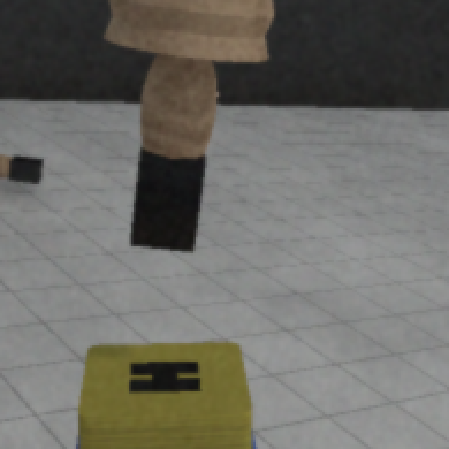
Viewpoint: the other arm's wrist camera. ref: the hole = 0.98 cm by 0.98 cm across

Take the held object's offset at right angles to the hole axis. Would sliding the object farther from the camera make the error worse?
Yes
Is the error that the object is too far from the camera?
Yes
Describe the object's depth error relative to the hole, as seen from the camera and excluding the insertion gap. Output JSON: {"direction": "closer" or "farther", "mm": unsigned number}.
{"direction": "farther", "mm": 2}
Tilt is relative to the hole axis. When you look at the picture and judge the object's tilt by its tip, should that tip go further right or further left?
The tip should go further right.
